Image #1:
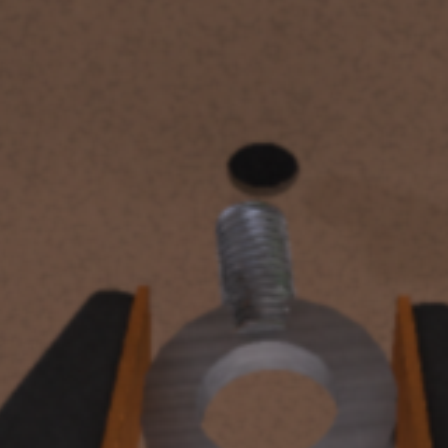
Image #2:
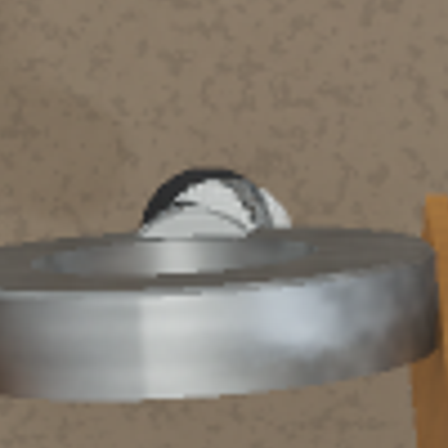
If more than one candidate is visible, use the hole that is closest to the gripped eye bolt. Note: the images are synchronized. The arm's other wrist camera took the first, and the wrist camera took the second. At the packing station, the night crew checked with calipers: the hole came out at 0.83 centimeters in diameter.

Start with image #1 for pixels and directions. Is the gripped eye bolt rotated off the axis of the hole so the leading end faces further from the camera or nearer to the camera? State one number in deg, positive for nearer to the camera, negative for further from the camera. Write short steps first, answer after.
If it were straight, the gripped eye bolt would be seen about 43° from end-on
It's seen about 49° from end-on
Its back end leans 49 - 43 = 6° further from the camera, so its leading end points nearer to the camera
Answer: 6
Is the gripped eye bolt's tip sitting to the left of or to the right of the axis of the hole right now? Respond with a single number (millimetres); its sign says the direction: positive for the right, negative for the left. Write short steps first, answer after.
Leading end at (250, 222), hole at (262, 170)
Gap along the axis ≈ 7.6 mm
Pushed straight in, it lands at (252, 177)
Its miss has a component of 10.6 px to the left
Scale that way ≈ 8.82 px/mm
Offset = 10.6 / 8.82 = 1.2 mm
Answer: -1.2
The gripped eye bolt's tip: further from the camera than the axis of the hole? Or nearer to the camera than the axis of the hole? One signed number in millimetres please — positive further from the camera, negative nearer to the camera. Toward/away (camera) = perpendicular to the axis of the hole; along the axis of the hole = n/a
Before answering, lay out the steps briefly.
Image #1: leading end at (250, 222), hole at (262, 170)
Image #2: leading end at (227, 244), hole at (208, 233)
Let g be the gap along the axis, d the offset away from image #1's camera, and s the offset to the right in image #1
s ≈ -1.2 mm
In image #1 it looks 5.8 mm out along the axis: 0.65 g + 0.76 d = 5.8
In image #2 it looks 0.5 mm out along the axis: 0.21 g - 0.98 d + 0.05 s = 0.5
Solving: g = 7.7 mm, d = 1.1 mm
Answer: 1.1
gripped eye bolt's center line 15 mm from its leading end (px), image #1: (261, 332)
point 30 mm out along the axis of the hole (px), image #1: (259, 371)
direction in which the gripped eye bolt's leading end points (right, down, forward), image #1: [-0.10, -0.82, 0.56]
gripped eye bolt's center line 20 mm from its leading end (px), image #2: (188, 291)
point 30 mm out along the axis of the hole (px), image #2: (196, 362)
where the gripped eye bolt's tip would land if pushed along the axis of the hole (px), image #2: (229, 217)
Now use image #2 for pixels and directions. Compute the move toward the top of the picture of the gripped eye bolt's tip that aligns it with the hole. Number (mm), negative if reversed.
-1.0
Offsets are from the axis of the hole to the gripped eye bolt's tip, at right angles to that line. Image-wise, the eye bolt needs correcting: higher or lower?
Lower
